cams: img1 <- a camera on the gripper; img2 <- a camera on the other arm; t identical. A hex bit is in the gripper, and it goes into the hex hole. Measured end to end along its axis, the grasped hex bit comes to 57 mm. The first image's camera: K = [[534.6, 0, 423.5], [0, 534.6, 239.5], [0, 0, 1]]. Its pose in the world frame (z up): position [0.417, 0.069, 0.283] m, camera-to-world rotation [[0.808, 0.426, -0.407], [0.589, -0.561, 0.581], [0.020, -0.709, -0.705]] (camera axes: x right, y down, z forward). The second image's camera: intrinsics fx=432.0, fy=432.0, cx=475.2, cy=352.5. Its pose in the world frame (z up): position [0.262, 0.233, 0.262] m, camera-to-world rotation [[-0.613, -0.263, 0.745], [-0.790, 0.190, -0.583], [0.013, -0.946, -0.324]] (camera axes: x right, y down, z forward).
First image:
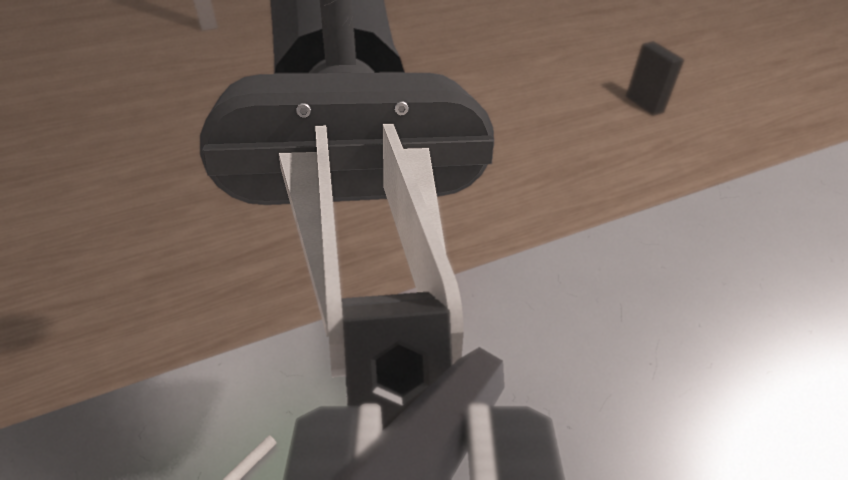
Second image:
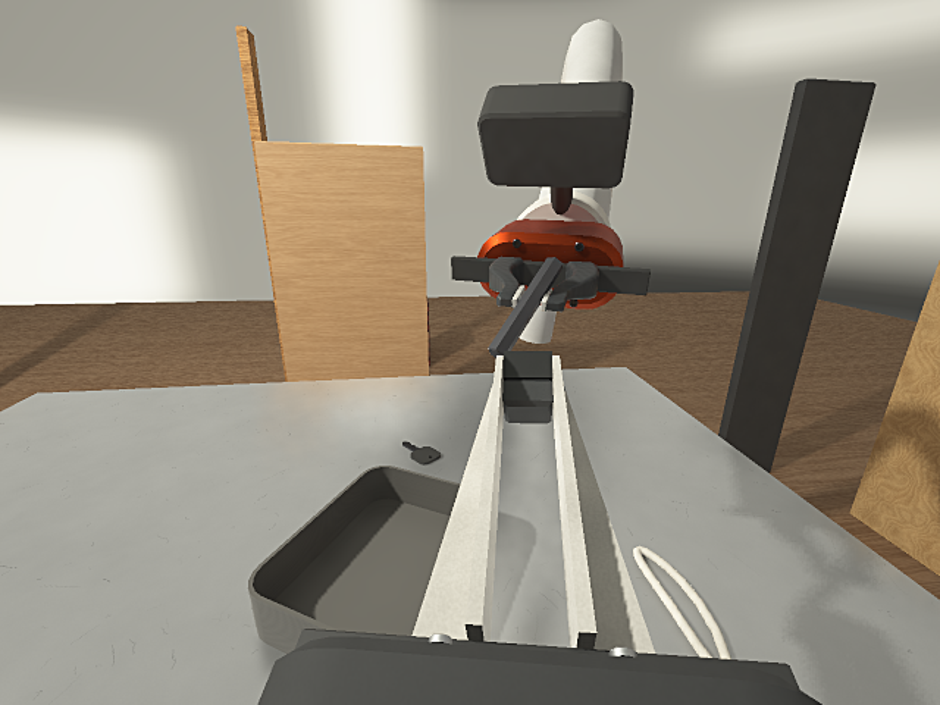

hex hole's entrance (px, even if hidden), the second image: (527, 363)
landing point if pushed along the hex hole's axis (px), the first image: (475, 365)
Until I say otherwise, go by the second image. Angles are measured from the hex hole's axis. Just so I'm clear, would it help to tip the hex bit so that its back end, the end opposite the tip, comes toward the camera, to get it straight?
No
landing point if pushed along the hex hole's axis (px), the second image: (495, 363)
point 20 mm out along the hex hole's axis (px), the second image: (527, 324)
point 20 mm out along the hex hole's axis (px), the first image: (418, 415)
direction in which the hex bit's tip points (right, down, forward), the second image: [-0.52, 0.78, -0.35]
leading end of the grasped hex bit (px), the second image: (496, 354)
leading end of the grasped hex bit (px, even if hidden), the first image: (481, 372)
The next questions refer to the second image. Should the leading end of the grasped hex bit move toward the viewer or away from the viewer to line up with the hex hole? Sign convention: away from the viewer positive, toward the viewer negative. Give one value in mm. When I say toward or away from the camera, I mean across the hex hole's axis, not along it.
-0.8
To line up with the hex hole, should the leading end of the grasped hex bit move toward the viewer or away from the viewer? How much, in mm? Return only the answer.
toward, 0.8 mm
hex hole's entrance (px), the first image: (400, 372)
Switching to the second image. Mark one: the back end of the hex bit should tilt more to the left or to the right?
left
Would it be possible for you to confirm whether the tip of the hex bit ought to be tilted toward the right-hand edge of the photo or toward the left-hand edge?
It ought to be tilted toward the right-hand edge.
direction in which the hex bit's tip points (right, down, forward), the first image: [0.32, -0.04, 0.95]
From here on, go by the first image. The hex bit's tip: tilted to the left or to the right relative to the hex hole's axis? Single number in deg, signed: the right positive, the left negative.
+28
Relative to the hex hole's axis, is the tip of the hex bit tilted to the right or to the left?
right
